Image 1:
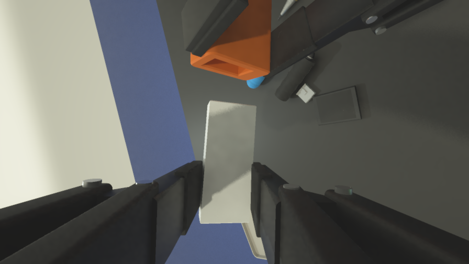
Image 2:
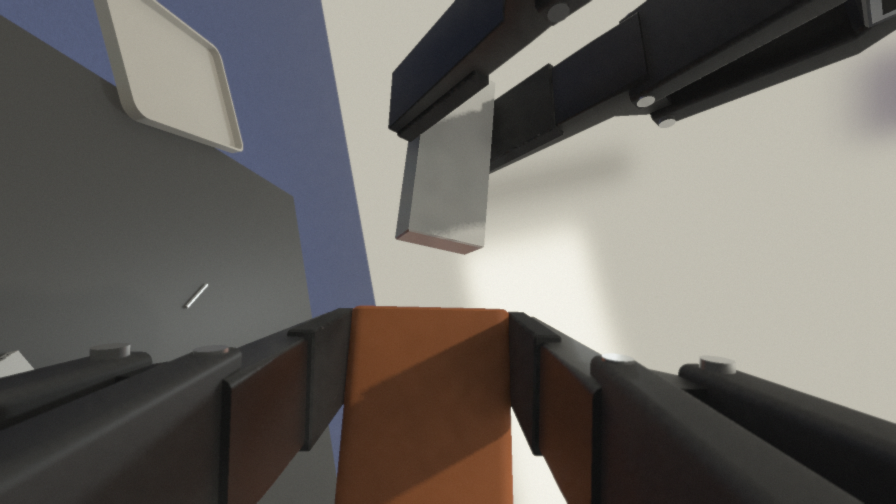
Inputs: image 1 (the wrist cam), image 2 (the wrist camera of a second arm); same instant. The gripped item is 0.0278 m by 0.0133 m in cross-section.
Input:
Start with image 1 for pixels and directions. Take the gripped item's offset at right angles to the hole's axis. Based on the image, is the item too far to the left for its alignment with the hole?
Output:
No

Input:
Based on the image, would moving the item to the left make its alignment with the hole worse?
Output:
No

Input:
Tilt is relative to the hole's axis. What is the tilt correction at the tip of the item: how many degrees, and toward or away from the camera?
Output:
3° toward the camera

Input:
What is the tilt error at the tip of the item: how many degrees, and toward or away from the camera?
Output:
3° away from the camera

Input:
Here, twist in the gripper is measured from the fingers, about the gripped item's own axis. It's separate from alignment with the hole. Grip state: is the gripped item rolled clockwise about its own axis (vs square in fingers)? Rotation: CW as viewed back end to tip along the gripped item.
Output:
Yes

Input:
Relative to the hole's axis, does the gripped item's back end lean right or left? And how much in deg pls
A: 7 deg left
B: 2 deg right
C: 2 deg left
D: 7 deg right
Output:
C

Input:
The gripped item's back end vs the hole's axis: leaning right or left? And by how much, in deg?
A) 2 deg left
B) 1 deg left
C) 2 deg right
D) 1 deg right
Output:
A

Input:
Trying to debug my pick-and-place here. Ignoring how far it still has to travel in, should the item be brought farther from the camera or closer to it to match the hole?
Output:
Farther

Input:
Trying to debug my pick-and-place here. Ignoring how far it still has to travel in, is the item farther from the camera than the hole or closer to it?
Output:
Closer

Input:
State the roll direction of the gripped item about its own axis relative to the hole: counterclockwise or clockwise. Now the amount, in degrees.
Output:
Counterclockwise, 26 deg

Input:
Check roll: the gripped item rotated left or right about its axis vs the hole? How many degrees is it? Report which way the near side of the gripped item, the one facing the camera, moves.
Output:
Left, 26 deg

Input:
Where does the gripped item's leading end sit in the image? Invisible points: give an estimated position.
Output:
x=231, y=105

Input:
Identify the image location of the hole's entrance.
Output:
x=228, y=68

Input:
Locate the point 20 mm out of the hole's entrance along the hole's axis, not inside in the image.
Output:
x=227, y=100

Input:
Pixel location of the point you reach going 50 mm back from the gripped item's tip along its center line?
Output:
x=225, y=188

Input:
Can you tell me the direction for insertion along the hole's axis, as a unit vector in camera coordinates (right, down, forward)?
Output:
[0.03, -1.00, 0.02]

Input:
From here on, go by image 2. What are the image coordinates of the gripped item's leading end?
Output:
x=439, y=244

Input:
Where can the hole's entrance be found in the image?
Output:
x=441, y=312

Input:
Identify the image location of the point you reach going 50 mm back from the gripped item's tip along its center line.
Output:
x=452, y=117

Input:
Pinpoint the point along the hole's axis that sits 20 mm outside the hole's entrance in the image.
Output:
x=442, y=254

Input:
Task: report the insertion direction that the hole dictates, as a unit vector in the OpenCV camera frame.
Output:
[-0.02, 0.96, -0.28]

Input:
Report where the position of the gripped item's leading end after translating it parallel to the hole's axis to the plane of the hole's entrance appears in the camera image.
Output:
x=437, y=311

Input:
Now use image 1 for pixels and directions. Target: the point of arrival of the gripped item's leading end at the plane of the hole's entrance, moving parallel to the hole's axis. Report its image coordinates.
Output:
x=232, y=67
